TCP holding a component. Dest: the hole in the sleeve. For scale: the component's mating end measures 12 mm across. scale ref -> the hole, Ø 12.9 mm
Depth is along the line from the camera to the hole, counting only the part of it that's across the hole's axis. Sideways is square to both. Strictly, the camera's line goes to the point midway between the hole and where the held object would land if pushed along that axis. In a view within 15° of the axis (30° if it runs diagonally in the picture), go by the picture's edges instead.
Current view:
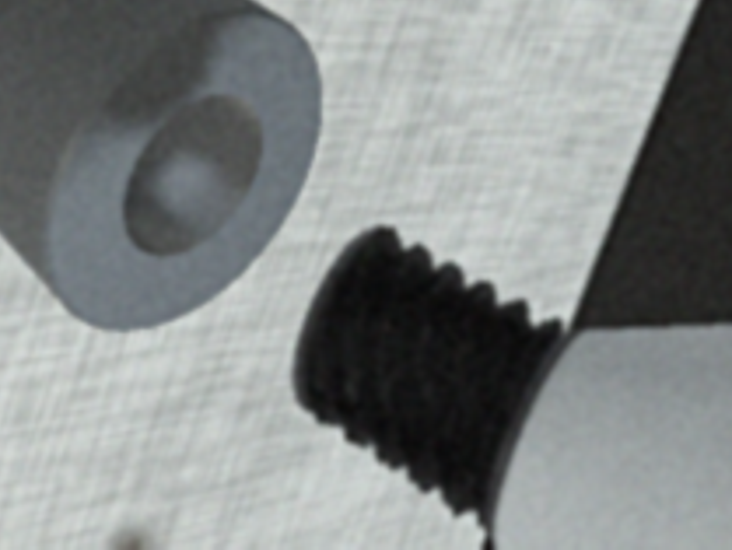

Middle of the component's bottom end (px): [341, 313]
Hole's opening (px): [195, 175]
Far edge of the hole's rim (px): [236, 211]
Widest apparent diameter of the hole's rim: 184 px
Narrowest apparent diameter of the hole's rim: 112 px
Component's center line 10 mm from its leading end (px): [509, 417]
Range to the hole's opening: 9.8 cm
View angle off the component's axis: 72°
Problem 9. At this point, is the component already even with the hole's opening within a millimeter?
No
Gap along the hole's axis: 16 mm
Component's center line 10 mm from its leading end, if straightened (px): [484, 437]
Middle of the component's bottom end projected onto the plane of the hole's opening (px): [167, 163]
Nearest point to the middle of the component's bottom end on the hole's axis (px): [369, 324]
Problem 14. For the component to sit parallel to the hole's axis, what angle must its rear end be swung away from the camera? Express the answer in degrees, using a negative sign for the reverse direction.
-10
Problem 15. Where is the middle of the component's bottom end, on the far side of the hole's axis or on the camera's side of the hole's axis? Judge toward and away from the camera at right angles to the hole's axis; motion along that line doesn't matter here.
Camera's side
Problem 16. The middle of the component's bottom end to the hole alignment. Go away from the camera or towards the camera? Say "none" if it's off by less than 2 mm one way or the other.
Away
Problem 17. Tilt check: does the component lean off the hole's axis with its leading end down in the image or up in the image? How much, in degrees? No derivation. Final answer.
10° down
